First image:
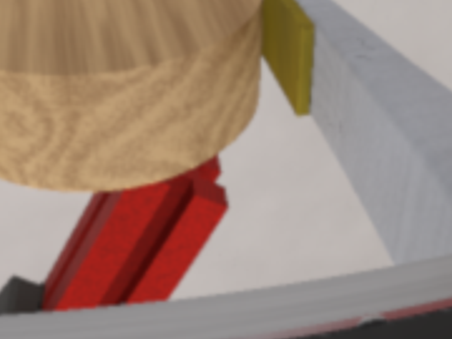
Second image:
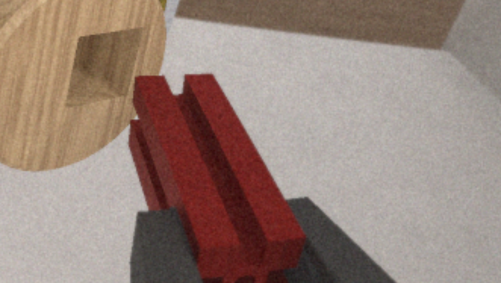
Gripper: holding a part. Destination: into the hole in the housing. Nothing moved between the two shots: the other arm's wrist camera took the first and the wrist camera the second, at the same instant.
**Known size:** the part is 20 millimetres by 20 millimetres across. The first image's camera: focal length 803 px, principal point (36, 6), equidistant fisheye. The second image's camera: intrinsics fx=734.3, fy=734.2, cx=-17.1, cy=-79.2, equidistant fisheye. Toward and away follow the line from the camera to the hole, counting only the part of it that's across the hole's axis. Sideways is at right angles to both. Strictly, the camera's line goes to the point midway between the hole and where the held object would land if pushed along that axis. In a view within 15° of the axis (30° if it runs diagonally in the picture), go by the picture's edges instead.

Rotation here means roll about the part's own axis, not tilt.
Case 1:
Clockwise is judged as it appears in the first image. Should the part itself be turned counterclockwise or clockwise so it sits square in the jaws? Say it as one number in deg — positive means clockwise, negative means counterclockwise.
0.0
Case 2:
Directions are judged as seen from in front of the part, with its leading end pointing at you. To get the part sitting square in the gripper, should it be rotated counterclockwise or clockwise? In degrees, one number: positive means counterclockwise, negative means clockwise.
0.0
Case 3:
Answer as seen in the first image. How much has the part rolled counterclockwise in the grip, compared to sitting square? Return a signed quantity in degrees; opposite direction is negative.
0.0
